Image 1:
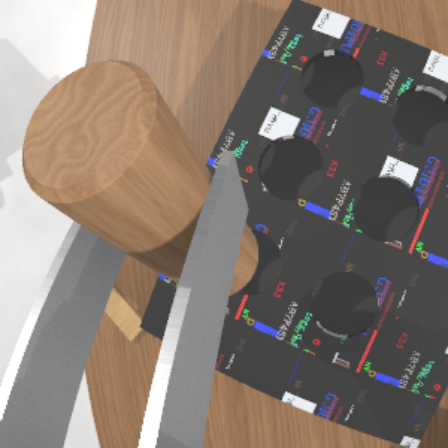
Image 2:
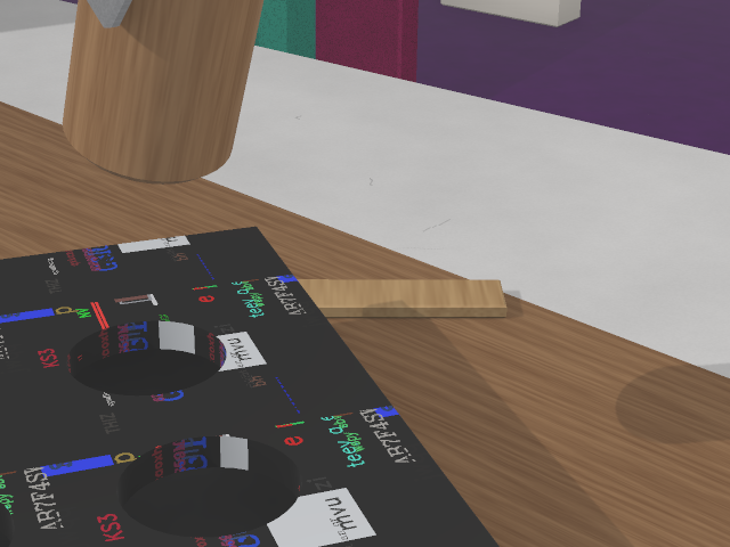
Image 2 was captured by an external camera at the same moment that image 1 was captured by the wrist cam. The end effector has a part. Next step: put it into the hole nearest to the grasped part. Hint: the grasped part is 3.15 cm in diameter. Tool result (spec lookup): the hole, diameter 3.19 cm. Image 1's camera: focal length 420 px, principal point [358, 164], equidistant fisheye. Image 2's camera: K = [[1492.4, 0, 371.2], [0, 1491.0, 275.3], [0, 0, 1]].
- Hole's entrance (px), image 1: [248, 261]
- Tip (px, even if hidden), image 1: [218, 256]
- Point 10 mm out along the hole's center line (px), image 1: [243, 262]
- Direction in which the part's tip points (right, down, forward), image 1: [0.00, 0.46, 0.89]
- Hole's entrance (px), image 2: [147, 356]
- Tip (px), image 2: [147, 141]
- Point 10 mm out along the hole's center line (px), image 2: [144, 312]
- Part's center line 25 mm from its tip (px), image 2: [167, 23]
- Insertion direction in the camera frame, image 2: [-0.01, 0.91, 0.42]
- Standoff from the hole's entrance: 47 mm
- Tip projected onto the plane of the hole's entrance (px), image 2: [158, 363]
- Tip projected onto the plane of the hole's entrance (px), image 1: [248, 253]
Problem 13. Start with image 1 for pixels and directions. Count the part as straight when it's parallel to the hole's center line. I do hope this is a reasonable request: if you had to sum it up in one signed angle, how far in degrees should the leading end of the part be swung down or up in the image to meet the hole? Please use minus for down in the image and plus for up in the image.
+17°
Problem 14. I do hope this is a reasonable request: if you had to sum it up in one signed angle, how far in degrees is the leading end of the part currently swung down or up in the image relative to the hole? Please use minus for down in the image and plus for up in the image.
-17°
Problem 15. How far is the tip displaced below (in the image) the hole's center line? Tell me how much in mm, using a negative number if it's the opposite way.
-4
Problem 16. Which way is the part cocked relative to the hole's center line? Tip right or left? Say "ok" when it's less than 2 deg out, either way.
ok
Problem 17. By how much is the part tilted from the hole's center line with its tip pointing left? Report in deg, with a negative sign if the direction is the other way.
-1
